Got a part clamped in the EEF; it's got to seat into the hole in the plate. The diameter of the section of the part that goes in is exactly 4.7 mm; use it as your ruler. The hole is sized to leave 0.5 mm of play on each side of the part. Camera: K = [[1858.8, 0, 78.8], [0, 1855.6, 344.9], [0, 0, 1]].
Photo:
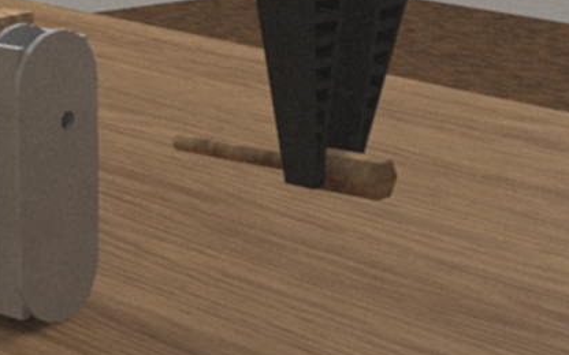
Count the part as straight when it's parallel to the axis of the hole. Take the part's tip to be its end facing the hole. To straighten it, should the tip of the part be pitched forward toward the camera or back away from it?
The tip should be pitched forward toward the camera.
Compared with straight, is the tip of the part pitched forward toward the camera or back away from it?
The tip is pitched back away from the camera.
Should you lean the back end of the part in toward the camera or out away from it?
away
